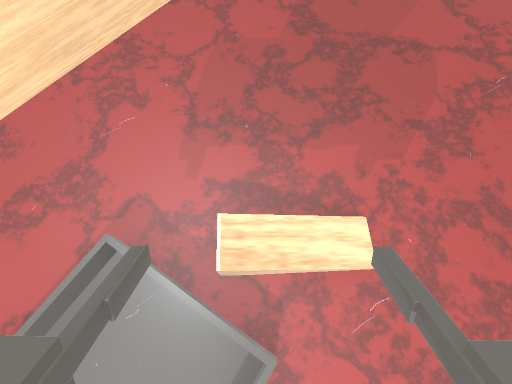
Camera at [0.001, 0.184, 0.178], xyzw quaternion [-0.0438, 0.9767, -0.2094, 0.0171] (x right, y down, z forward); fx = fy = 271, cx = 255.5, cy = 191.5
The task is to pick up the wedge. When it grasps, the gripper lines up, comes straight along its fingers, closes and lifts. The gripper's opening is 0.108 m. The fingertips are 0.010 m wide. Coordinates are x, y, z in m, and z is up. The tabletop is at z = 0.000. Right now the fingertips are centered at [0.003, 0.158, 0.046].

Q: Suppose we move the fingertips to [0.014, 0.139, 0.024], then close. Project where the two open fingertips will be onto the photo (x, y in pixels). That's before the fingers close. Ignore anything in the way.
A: [154, 227] and [336, 228]

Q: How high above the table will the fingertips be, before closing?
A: 0.024 m

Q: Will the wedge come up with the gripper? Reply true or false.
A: false

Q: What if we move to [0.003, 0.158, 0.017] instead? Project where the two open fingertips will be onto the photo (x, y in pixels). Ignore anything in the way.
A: [168, 263] and [353, 264]

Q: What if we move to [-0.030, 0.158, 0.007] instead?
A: [226, 271] and [403, 272]
